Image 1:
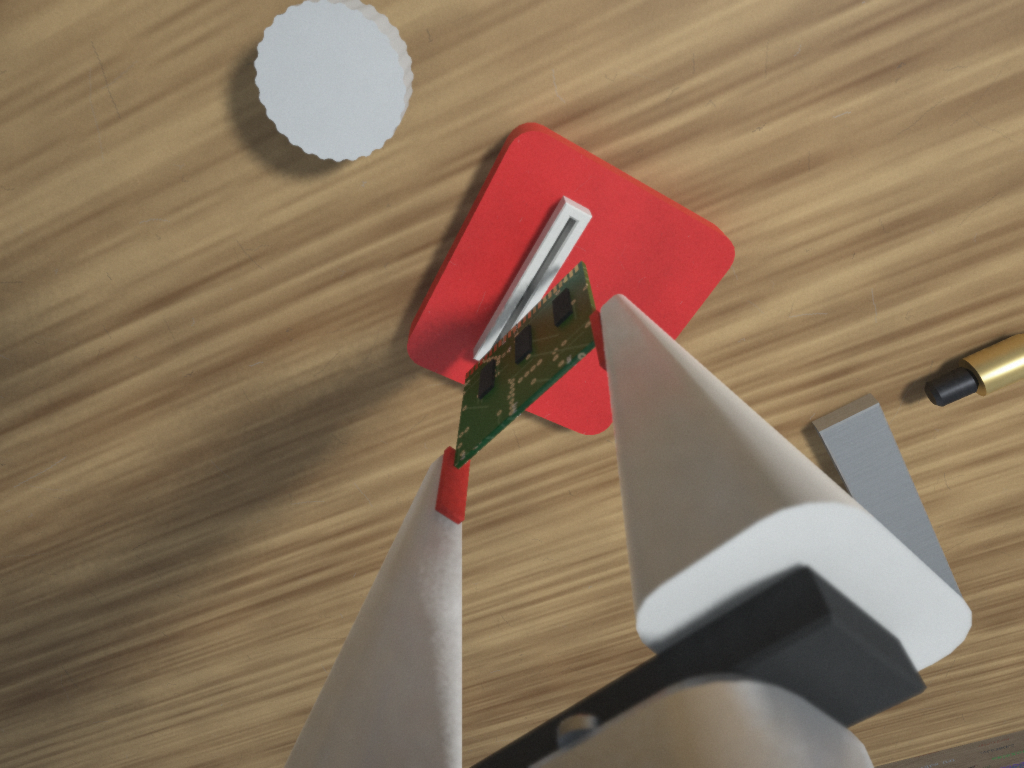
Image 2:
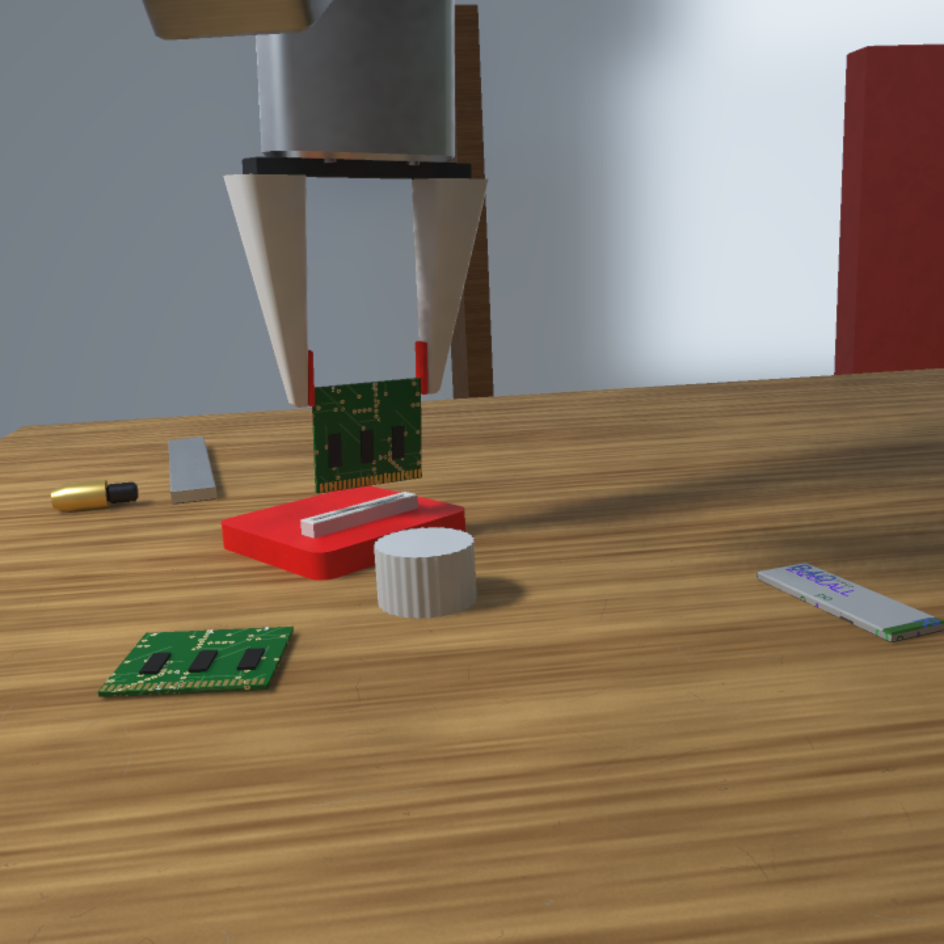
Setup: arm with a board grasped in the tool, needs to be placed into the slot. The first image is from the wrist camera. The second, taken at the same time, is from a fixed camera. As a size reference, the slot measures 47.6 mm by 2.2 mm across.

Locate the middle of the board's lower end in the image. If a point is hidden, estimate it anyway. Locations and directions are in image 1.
x=522, y=321
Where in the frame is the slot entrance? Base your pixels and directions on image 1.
x=529, y=292
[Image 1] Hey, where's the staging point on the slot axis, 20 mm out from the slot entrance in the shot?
x=534, y=325
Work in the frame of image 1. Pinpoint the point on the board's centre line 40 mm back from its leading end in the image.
x=523, y=401
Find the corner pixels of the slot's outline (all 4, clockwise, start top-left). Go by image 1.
x=569, y=217, x=576, y=221, x=493, y=358, x=487, y=355
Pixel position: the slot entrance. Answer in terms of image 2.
x=361, y=506
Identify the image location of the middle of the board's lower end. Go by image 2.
x=370, y=485
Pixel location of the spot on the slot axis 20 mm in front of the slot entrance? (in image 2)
x=357, y=458
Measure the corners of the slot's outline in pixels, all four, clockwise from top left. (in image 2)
x=311, y=519, x=404, y=493, x=407, y=494, x=314, y=520
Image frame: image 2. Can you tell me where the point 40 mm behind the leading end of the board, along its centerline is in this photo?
x=367, y=388
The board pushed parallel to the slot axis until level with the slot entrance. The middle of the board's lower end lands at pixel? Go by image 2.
x=371, y=503
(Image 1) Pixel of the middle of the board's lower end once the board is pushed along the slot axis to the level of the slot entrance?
x=521, y=309
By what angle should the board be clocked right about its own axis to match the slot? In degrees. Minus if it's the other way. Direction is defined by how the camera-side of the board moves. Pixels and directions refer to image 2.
14
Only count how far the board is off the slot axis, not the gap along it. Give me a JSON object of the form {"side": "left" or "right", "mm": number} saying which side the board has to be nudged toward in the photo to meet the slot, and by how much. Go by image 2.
{"side": "left", "mm": 4.2}
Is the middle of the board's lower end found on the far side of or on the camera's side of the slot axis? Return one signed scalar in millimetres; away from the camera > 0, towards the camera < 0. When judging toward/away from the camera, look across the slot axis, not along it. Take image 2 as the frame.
3.8
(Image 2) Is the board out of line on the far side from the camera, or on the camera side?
On the far side from the camera, 3.8 mm.
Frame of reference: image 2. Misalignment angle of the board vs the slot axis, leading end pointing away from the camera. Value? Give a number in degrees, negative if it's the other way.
2
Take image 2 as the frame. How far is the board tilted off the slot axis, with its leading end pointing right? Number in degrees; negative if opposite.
-3
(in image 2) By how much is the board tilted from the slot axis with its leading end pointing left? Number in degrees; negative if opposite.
3
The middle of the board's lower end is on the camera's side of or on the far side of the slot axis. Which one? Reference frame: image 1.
far side
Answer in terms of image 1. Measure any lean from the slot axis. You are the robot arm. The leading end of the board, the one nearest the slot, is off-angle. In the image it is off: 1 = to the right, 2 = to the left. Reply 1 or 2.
1
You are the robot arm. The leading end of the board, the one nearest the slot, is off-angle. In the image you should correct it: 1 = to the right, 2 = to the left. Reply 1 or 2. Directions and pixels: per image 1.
2
